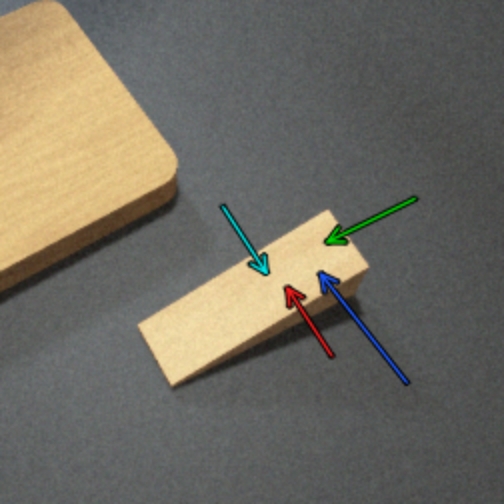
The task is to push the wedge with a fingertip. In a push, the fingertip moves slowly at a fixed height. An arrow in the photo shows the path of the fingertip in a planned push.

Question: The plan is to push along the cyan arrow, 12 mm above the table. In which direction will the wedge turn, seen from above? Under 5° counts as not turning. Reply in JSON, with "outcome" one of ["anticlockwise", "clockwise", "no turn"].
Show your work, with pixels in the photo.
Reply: The push goes from [222, 206] to [266, 272].
In the photo, it goes mostly down.
The center of mass is at [272, 290]. Projected to the push's height, it's at [274, 284].
The push's line passes through the center of mass.
Pushing down, through the center of mass, slides it with almost no turn.
Answer: {"outcome": "no turn"}
